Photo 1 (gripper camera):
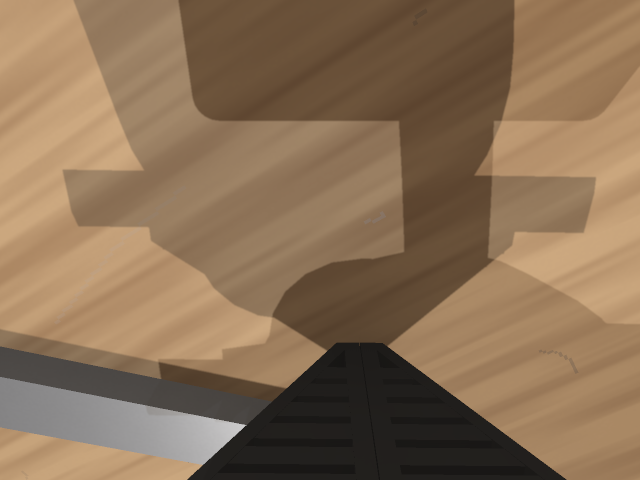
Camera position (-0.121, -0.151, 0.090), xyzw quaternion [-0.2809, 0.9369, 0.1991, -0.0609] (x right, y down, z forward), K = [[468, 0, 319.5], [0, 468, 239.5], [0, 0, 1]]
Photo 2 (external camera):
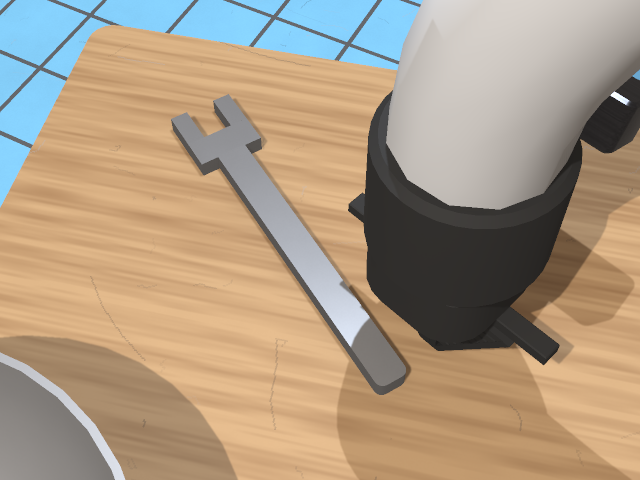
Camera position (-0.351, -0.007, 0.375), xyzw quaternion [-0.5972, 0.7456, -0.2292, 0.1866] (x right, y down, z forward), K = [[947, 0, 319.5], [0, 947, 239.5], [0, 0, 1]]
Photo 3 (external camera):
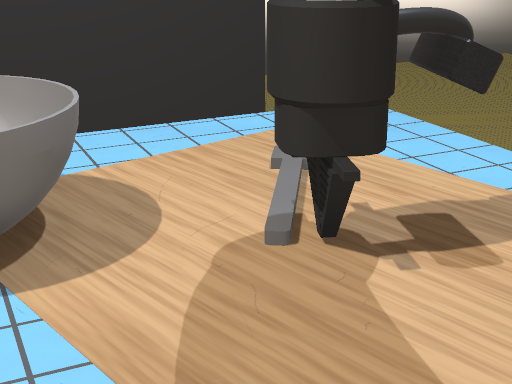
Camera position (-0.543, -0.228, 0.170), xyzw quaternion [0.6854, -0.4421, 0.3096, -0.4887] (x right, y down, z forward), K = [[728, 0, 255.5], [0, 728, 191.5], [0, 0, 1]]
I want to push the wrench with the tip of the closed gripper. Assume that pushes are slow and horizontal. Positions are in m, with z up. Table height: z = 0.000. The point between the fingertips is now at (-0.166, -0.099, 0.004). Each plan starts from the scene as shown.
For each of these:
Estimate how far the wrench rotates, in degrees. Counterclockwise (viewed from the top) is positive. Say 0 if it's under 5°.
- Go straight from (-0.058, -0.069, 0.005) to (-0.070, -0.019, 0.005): 17
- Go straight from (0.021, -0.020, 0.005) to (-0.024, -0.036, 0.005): 0
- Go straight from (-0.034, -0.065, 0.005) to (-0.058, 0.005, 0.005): 32
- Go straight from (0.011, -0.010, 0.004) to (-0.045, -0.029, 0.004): 0
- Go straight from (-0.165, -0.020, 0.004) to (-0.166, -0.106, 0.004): 20
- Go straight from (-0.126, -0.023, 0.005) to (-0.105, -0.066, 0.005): 20
